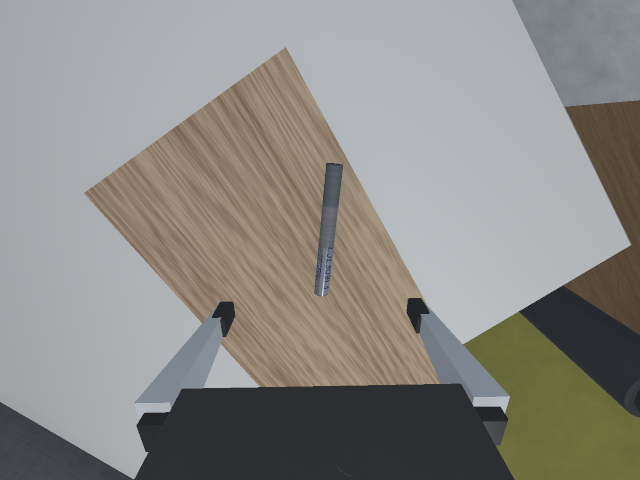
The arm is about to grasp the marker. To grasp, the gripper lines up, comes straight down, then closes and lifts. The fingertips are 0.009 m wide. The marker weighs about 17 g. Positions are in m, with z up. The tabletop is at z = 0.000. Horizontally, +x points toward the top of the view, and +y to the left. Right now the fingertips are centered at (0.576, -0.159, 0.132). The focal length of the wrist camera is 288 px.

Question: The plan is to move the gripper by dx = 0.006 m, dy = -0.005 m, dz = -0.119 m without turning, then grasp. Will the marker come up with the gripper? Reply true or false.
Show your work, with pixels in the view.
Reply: Open fingertips: (270, 235) and (378, 233)
Their height above the table: 0.013 m
Way in: clear.
The fingers overlap it by 0.003 m from their tips.
They meet a corner or a slope.
That's too steep for friction to hold.
Answer: false

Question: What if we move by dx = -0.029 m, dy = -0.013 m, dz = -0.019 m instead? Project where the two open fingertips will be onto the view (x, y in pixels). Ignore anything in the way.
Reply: (264, 326) and (413, 323)

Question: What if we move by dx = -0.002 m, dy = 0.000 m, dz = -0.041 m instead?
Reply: (249, 280) and (391, 277)

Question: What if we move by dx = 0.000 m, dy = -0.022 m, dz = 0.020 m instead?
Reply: (263, 329) and (455, 325)

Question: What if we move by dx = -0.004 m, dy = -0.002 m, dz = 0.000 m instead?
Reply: (239, 314) and (409, 311)
